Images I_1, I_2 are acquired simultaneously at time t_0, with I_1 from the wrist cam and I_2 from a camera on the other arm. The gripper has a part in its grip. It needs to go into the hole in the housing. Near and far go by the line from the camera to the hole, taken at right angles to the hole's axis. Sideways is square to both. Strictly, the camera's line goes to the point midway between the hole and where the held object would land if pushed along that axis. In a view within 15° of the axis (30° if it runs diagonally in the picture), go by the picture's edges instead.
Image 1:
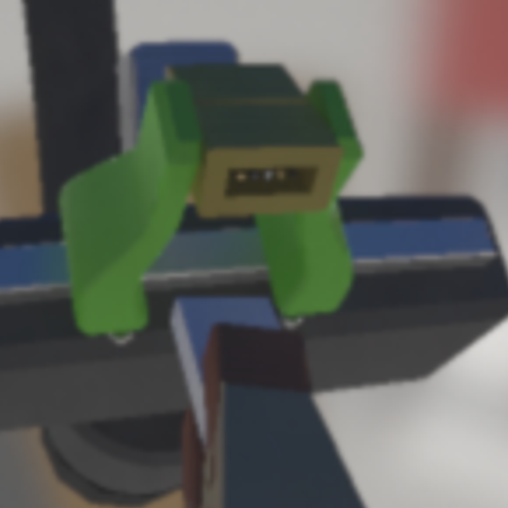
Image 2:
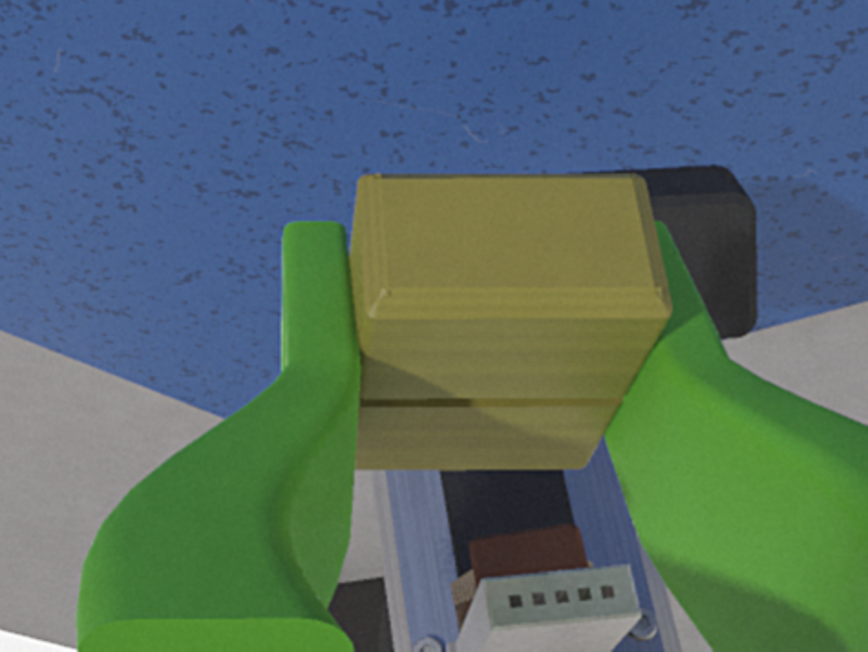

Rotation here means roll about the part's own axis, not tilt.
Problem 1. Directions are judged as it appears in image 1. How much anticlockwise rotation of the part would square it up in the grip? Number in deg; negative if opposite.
0
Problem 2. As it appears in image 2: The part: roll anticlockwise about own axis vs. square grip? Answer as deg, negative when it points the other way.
0
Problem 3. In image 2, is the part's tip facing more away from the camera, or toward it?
Toward
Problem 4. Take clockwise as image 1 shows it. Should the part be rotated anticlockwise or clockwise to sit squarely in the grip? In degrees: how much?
0°
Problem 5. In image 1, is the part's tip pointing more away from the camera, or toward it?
Away
